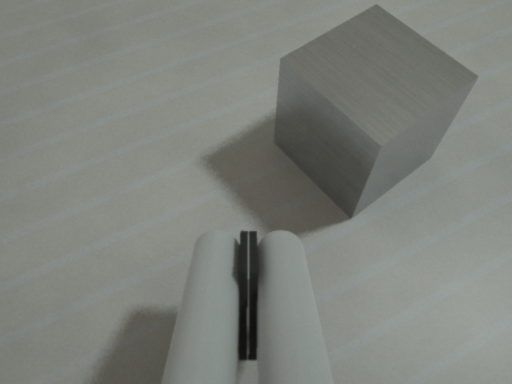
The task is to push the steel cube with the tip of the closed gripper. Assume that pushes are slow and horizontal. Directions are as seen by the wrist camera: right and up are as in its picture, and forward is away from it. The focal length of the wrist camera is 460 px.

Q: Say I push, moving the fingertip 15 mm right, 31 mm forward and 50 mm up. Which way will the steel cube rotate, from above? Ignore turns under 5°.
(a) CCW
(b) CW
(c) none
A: b
